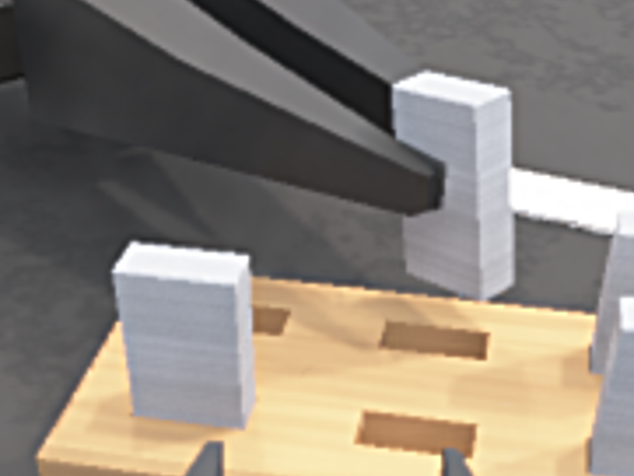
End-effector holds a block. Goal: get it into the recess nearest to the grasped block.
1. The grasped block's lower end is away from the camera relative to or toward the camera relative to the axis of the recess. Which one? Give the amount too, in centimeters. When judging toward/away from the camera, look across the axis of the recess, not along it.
away, 0.8 cm

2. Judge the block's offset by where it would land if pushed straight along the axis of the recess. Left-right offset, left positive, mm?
-3 mm

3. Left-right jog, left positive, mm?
3 mm

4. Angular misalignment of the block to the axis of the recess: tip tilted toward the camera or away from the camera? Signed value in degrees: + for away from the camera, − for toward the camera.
-4
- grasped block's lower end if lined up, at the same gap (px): (438, 302)
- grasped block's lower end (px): (459, 280)

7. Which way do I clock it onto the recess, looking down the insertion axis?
Counterclockwise
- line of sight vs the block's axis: 62°
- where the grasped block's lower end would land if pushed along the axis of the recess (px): (455, 317)
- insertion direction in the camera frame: [-0.02, 0.76, 0.65]
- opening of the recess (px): (434, 340)
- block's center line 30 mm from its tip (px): (451, 126)
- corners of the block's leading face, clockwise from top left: (406, 274), (437, 258), (513, 286), (482, 304)
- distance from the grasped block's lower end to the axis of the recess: 0.9 cm
